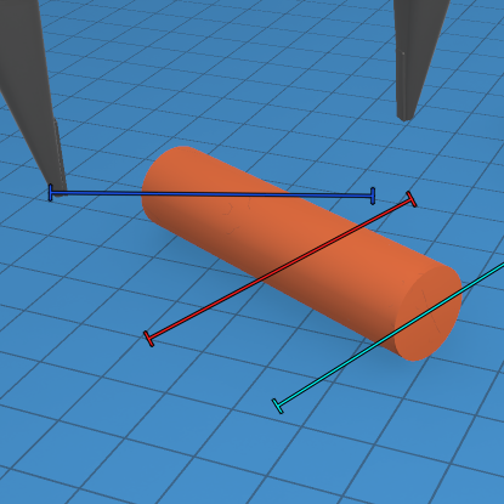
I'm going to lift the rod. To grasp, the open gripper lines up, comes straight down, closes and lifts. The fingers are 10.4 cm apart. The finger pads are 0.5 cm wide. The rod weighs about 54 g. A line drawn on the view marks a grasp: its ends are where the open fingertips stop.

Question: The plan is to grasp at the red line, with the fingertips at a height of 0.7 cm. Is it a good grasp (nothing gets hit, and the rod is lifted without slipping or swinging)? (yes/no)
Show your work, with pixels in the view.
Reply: Open fingertips: (148, 338) and (411, 199)
Way in: clear.
The fingers overlap it by 1.9 cm from their tips.
Width at the pads: 2.6 cm
Once gripped, the pads press on it head-on.
Weight: about 54 g
Center of mass: (290, 244), 0.1 cm horizontally from the middle of where it's gripped
The pads can hold that.
Answer: yes
